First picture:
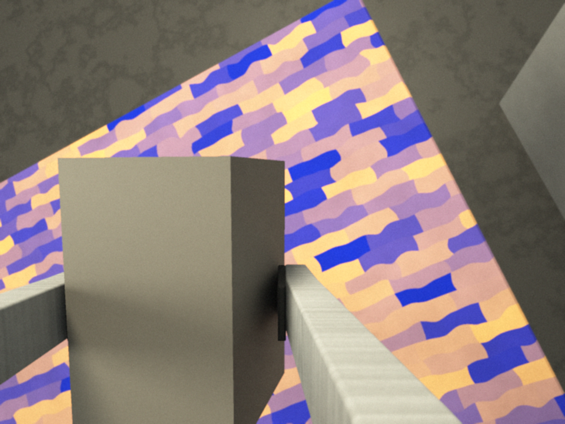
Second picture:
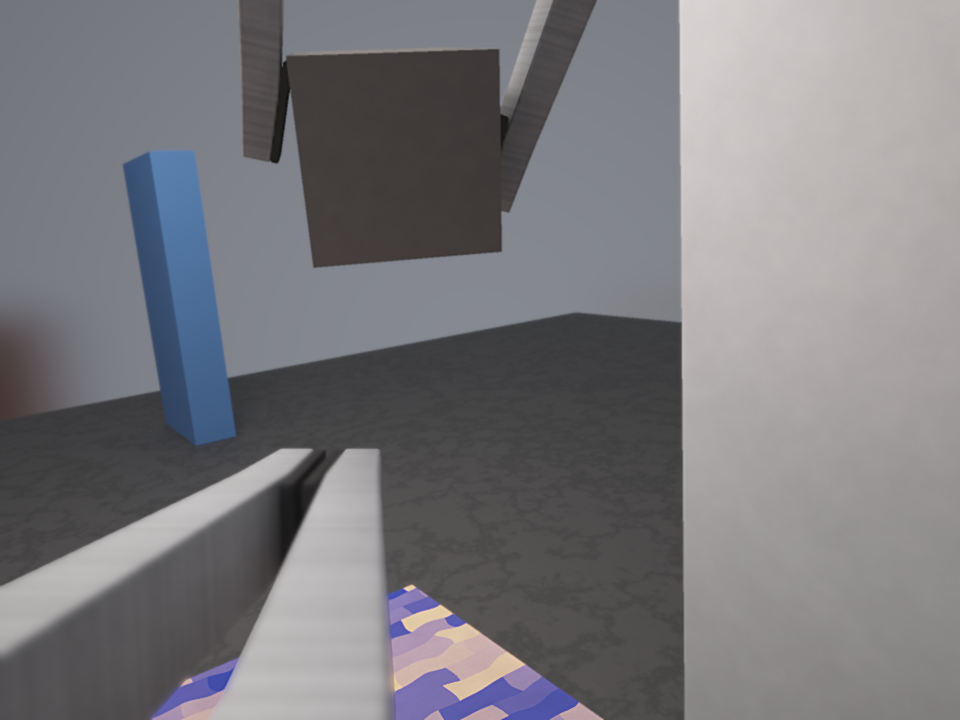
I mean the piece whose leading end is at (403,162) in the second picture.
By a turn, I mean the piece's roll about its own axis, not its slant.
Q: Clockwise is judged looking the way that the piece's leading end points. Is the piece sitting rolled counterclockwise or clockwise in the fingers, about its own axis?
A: clockwise
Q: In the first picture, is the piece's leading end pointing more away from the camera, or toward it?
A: away
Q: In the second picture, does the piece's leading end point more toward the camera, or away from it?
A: toward
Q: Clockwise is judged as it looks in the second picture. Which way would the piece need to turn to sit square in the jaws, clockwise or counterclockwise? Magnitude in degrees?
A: 16° clockwise
